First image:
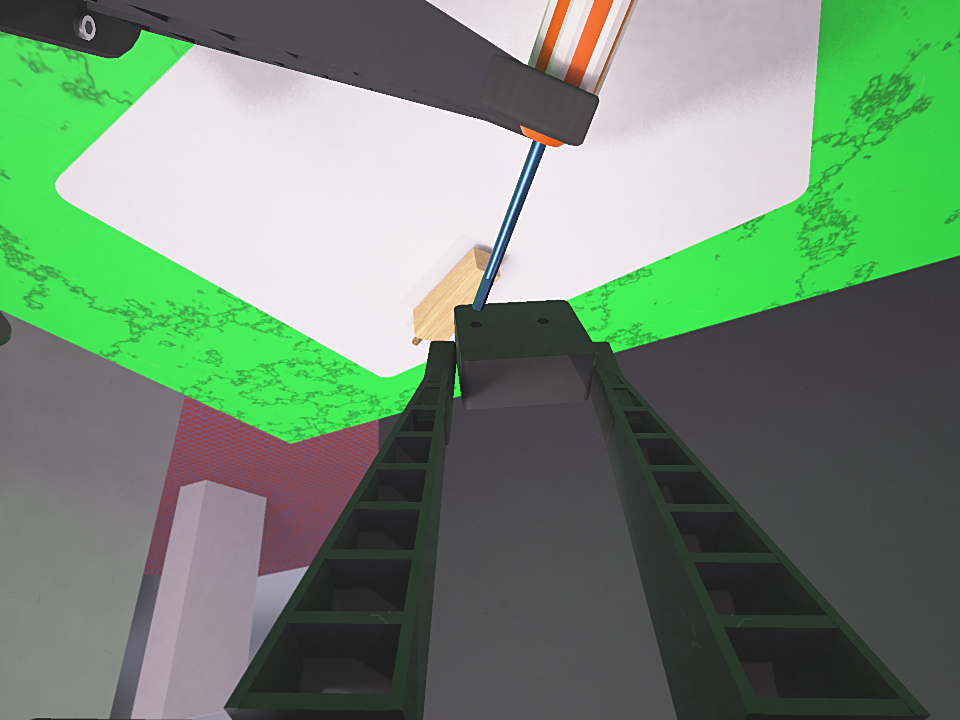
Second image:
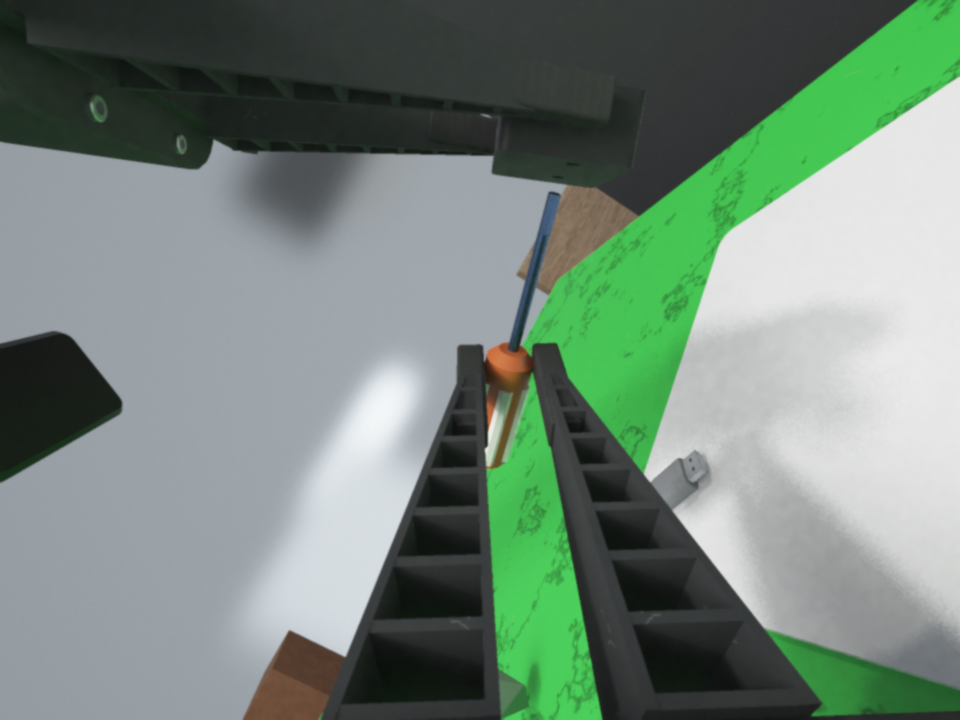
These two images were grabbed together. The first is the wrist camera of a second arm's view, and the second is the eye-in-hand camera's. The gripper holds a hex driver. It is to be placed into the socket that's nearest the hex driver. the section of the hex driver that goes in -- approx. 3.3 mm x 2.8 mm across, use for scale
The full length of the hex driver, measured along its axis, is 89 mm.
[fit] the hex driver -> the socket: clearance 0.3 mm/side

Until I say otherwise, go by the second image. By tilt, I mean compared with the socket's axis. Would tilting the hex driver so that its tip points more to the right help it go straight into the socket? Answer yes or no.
no
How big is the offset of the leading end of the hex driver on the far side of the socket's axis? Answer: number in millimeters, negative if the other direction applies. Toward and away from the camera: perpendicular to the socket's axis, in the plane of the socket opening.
-0.5
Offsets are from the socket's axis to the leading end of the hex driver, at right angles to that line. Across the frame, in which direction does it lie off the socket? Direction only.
left
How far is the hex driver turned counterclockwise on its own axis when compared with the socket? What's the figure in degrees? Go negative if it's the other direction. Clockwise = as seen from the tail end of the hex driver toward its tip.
-9
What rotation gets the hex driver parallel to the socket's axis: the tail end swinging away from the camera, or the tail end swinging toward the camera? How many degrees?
toward, 17 degrees
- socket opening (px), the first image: (475, 324)
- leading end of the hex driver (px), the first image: (477, 308)
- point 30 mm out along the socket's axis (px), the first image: (475, 220)
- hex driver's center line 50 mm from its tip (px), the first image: (550, 112)
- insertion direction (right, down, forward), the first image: [0.00, 0.83, 0.56]
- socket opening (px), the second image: (573, 164)
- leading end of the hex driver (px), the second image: (554, 192)
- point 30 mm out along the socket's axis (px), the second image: (553, 290)
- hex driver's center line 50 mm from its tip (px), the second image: (508, 365)
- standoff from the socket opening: 6.9 mm
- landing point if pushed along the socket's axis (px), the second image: (559, 162)
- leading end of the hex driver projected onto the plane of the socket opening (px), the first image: (477, 330)
